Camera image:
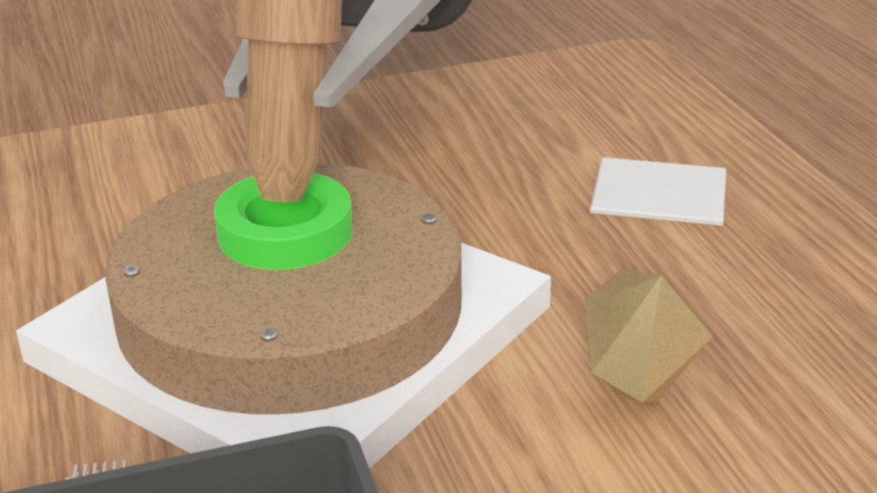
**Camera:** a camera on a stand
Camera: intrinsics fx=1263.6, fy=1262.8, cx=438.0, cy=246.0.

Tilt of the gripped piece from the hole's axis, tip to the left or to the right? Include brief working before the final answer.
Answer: Tip at [281, 197]
50 mm back along its center line: [288, 26]
If it were straight, that would be at [266, 40]
The difference has a component of 23.6 px to the right
At about 3.59 px/mm, that's 23.6 / 3.59 = 6.6 mm
Its back end leans asin(6.6 / 50) = 8° that way, so its tip points to the left
So: Left
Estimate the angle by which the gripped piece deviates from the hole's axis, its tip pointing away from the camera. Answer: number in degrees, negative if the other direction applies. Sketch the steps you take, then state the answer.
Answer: If it were straight, the gripped piece would be seen about 60° from end-on
It's seen about 77° from end-on
Its back end leans 77 - 60 = 17° further from the camera, so its tip points nearer to the camera
So: -17
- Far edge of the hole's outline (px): [280, 184]
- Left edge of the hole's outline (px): [244, 206]
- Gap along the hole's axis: 2.1 mm
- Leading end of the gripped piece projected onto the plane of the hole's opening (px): [282, 203]
